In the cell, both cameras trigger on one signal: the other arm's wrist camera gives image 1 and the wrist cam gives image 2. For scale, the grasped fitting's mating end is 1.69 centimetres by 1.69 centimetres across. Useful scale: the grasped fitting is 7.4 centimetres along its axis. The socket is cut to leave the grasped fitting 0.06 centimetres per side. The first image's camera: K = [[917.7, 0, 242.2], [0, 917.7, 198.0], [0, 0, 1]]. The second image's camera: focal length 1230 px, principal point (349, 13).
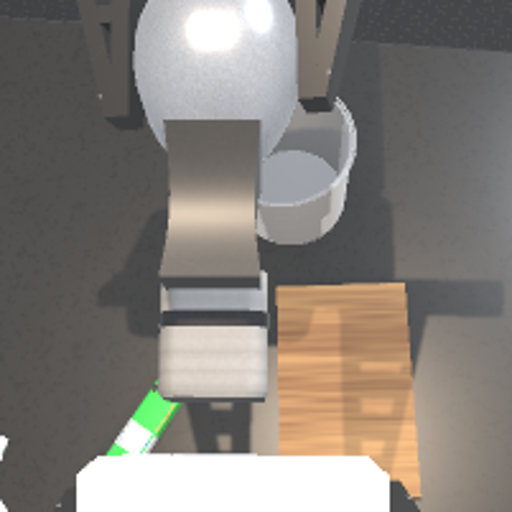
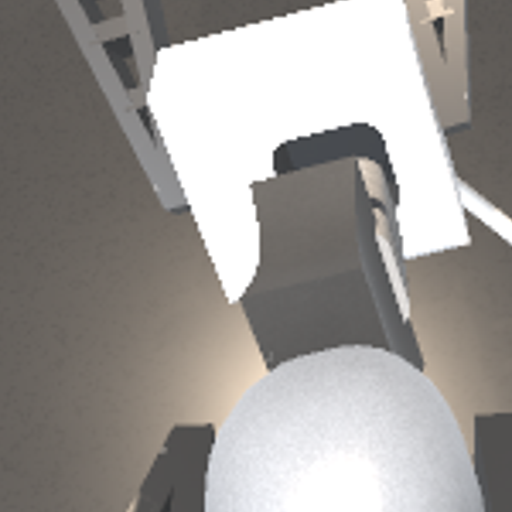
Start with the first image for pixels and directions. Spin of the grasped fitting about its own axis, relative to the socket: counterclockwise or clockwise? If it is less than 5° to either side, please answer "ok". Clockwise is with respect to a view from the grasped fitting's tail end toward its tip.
ok

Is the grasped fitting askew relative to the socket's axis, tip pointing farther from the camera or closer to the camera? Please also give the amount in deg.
0°

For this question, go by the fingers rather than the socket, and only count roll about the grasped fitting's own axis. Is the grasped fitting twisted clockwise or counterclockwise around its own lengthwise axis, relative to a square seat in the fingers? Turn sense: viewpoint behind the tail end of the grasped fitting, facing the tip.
counterclockwise
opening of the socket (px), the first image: (213, 455)
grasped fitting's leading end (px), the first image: (214, 399)
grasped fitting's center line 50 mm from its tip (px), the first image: (218, 105)
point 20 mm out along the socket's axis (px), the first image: (215, 327)
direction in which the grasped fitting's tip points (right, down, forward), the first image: [0.00, 0.96, -0.27]
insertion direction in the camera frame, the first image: [0.00, 0.96, -0.26]
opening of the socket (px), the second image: (336, 179)
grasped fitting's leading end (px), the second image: (337, 210)
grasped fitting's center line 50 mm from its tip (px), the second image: (346, 460)
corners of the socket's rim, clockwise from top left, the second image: (264, 145), (377, 116), (407, 211), (298, 238)
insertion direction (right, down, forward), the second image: [-0.03, -0.42, 0.91]
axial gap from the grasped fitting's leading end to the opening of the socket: 8.6 mm
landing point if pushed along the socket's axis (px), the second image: (336, 179)
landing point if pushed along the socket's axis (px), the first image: (213, 455)

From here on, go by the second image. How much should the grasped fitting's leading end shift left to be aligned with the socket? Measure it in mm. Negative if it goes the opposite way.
0.0
